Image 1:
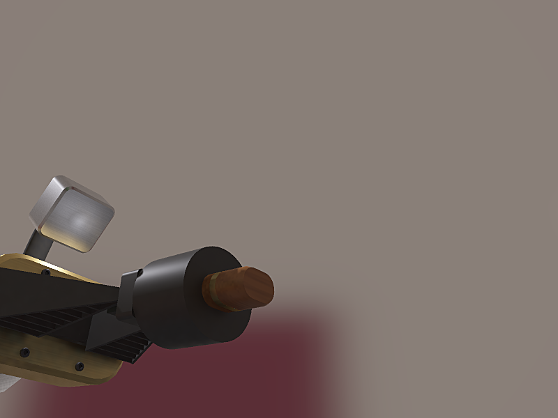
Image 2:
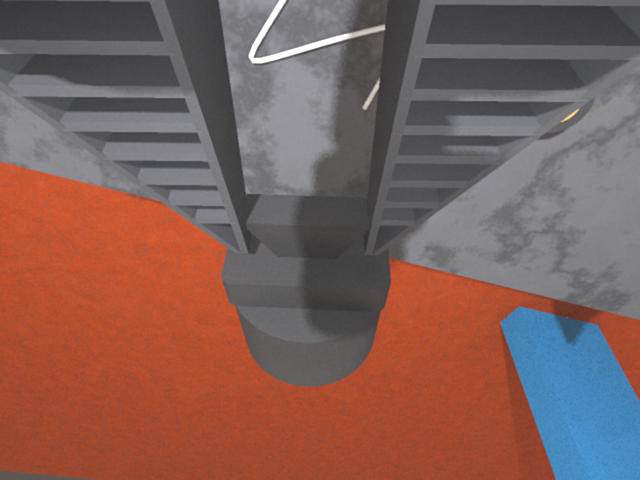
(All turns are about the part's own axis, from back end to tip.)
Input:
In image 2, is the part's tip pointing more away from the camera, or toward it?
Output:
Away
